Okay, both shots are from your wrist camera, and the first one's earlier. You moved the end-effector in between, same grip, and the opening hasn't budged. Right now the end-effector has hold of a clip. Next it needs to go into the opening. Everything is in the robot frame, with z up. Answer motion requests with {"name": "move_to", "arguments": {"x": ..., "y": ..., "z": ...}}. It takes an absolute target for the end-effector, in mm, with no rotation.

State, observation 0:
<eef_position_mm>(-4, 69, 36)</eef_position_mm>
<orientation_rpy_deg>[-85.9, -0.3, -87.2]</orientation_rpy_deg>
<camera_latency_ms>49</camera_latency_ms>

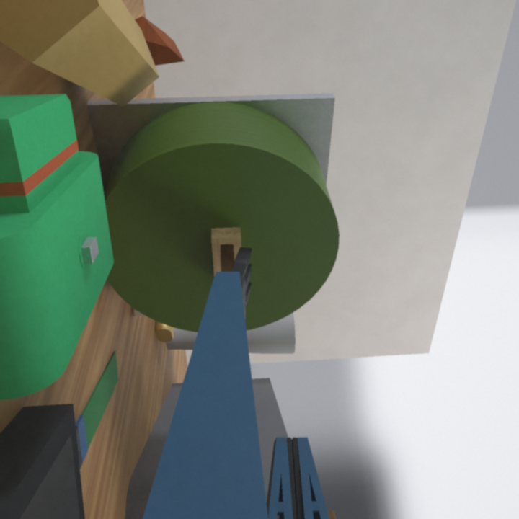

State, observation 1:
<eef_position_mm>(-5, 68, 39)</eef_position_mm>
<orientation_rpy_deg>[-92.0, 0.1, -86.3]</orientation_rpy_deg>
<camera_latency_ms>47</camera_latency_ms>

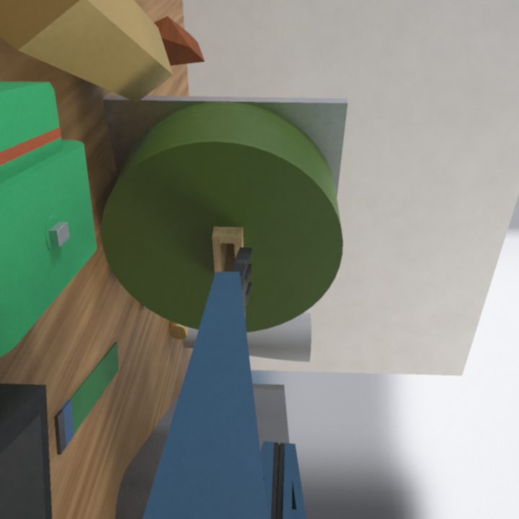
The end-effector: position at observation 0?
(-4, 69, 36)

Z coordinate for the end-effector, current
39 mm
